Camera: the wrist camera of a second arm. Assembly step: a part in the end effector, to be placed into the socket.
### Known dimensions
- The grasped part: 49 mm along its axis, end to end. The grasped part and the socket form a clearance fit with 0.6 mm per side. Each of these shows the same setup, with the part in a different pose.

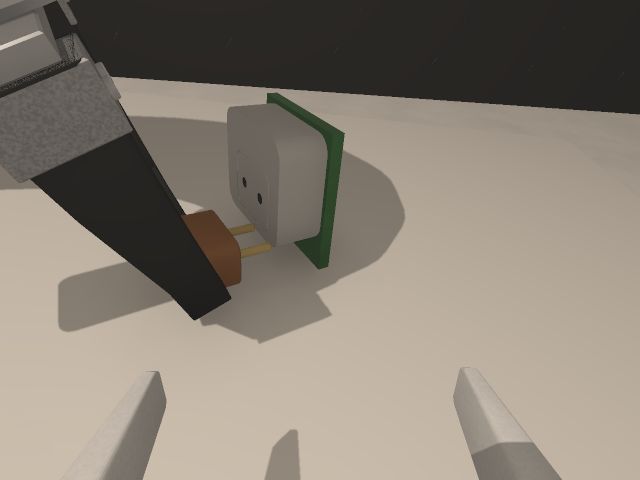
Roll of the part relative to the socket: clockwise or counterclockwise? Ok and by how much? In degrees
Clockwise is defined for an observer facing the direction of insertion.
0°

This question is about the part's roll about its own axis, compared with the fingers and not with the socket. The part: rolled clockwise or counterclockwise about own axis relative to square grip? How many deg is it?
counterclockwise, 6°

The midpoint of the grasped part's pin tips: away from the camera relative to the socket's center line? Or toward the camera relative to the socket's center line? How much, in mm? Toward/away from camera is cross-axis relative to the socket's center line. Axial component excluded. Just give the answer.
toward, 3.3 mm

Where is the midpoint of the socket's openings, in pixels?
x=251, y=190

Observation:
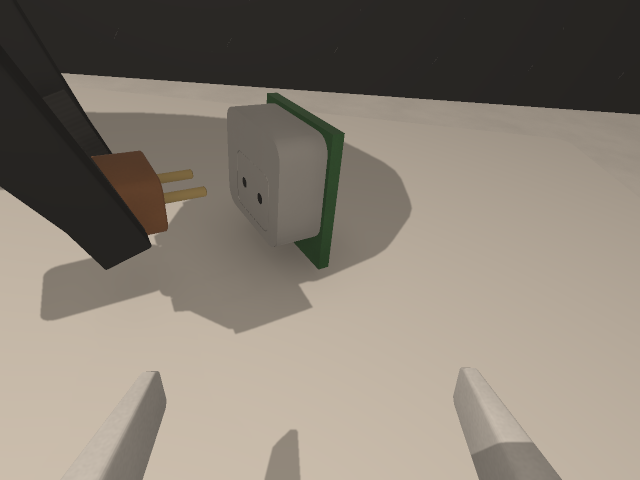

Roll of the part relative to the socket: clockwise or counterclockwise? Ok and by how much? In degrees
counterclockwise, 1°

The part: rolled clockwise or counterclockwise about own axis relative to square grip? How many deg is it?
counterclockwise, 10°

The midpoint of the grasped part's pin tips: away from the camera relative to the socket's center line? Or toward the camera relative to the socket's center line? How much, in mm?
toward, 12.7 mm

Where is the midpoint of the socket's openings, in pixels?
x=251, y=190

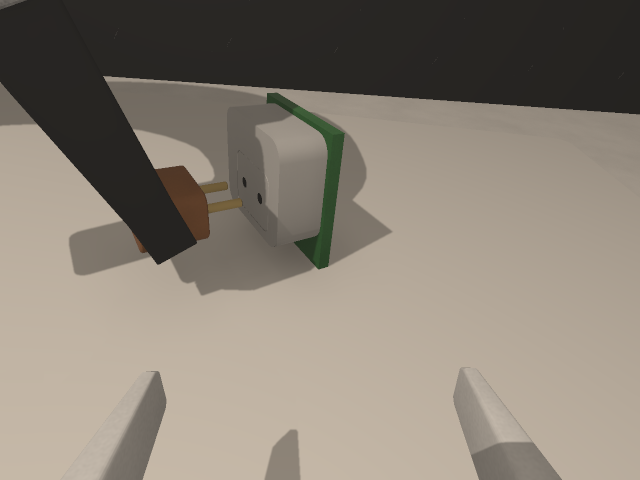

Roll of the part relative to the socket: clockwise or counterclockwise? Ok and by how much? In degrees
0°

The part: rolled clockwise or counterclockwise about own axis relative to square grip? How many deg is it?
0°

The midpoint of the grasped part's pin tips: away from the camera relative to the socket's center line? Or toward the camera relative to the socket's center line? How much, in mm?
0.0 mm

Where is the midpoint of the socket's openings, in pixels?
x=251, y=190

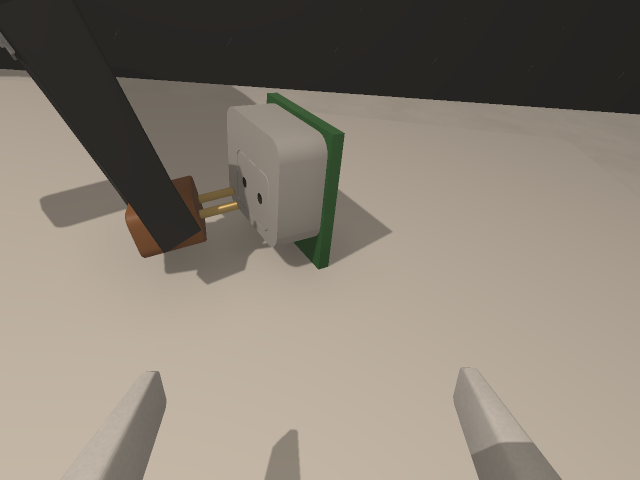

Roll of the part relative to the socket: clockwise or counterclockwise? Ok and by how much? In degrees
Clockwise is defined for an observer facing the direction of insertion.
counterclockwise, 8°

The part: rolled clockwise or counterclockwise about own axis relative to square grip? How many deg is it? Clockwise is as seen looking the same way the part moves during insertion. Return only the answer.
clockwise, 11°

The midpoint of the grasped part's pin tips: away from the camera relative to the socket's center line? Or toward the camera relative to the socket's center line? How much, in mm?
away, 2.9 mm

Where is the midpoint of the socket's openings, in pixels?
x=251, y=190

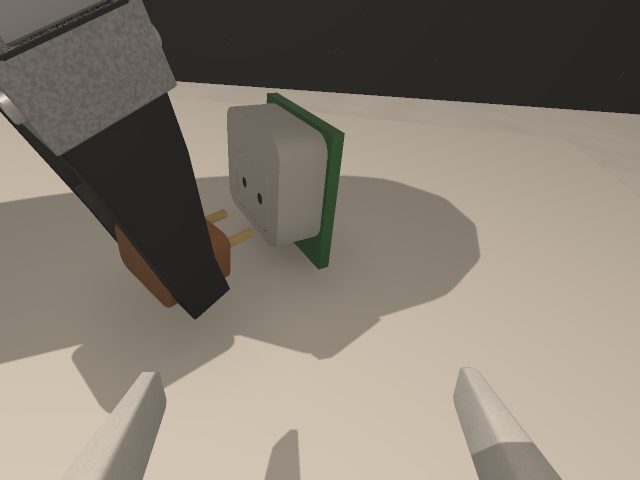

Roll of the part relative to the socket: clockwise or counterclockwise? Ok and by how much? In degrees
clockwise, 5°

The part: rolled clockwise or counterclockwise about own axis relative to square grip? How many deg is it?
0°

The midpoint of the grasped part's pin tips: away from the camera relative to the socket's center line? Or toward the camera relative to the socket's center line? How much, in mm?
toward, 9.5 mm

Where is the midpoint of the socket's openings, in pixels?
x=251, y=190

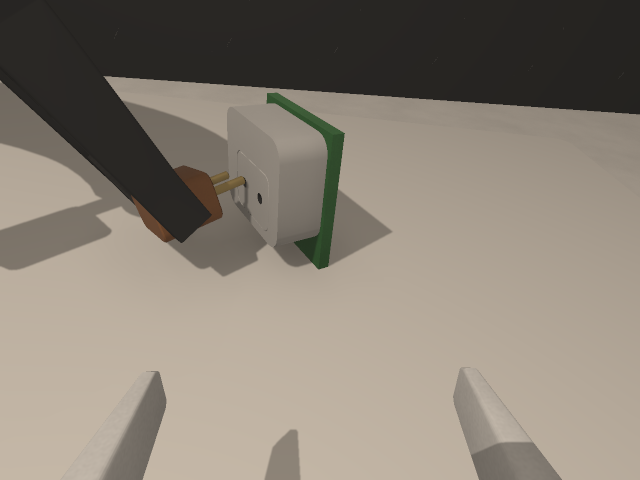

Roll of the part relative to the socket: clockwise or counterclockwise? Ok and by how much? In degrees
counterclockwise, 15°

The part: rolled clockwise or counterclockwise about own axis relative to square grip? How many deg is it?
0°

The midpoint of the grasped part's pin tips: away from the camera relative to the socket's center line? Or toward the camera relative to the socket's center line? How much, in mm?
away, 13.1 mm

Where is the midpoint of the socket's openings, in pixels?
x=251, y=190
